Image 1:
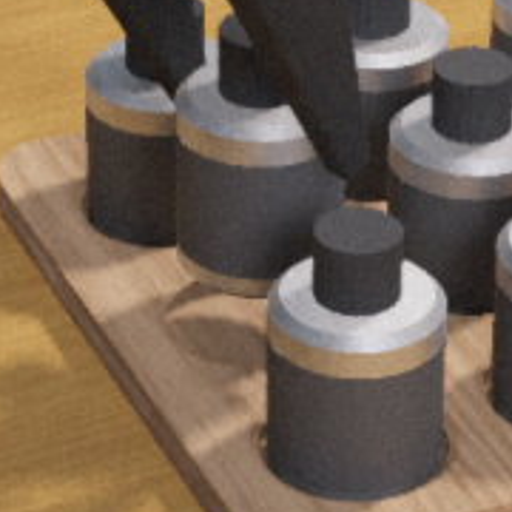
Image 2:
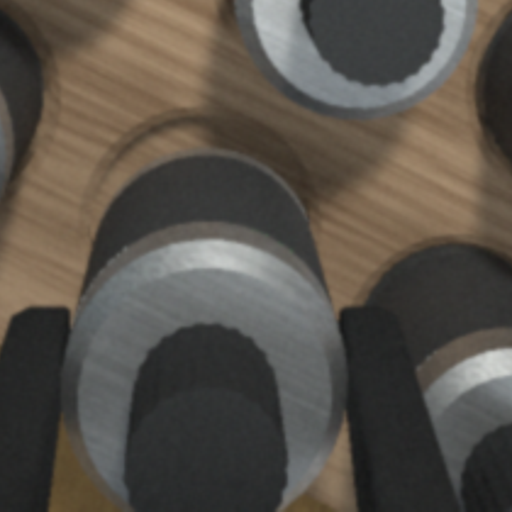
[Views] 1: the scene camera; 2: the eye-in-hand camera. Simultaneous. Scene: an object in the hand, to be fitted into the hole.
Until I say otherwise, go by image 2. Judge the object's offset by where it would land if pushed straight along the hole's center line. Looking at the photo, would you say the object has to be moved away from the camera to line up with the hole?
Yes

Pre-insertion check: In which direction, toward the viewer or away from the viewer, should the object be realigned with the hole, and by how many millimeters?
Away from the viewer, 0.9 mm
